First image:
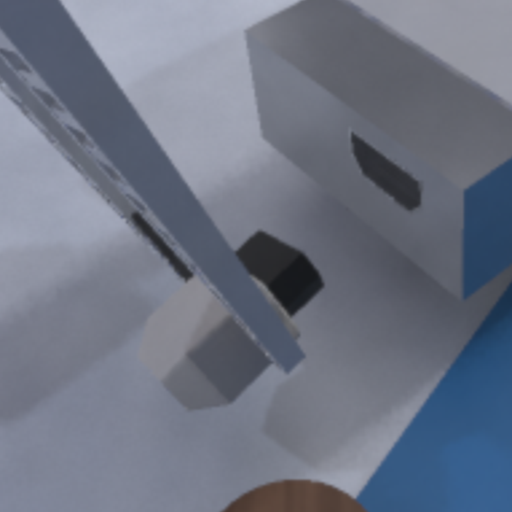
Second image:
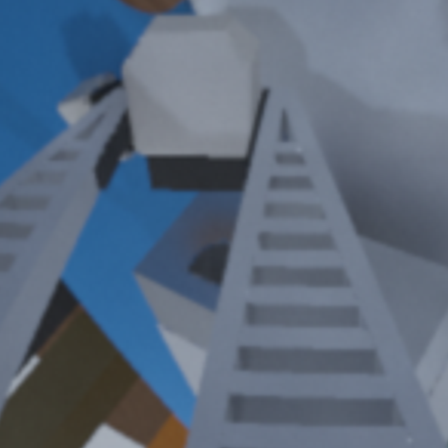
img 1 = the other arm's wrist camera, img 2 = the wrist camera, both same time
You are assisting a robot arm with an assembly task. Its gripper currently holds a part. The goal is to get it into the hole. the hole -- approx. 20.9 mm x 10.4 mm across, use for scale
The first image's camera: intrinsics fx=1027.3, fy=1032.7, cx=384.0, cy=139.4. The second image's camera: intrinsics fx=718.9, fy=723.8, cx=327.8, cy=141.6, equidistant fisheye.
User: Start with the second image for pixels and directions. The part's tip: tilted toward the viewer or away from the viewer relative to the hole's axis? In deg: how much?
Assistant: toward, 10°
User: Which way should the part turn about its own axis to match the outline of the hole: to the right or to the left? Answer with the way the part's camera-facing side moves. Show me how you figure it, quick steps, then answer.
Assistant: Across its tip, its midline runs from [157, 177] to [255, 179]
Matched to the hole, that would run from [168, 164] to [246, 192]
So it's rolled about 29° to the right
Final answer: left
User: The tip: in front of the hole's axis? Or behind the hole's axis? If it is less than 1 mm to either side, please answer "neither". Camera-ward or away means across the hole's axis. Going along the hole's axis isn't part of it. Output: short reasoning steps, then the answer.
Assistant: The second image: tip at [205, 178], hole at [236, 269]
The first image: tip at [294, 258], hole at [385, 174]
Let g be the gap along the axis, d the offset away from the second image's camera, and s the offset to the right in the second image
s ≈ -0.1 mm
In the second image it looks 19.3 mm out along the axis: 0.63 g + 0.78 d = 19.3
In the first image it looks 23.2 mm out along the axis: 0.89 g + 0.01 d + 0.45 s = 23.2
Solving: g = 26.1 mm, d = 3.7 mm
Final answer: behind
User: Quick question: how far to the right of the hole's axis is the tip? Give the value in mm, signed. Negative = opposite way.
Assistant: -0.1
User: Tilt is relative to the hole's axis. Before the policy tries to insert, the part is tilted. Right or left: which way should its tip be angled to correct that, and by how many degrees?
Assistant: Right, 9 degrees
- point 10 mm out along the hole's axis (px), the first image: [347, 199]
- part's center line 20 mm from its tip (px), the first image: [216, 332]
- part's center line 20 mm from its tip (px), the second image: [195, 88]
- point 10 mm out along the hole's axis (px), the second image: [227, 241]
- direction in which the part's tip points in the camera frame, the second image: [0.01, 0.86, 0.51]
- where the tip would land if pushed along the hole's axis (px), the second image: [231, 257]
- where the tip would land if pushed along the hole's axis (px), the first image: [396, 190]
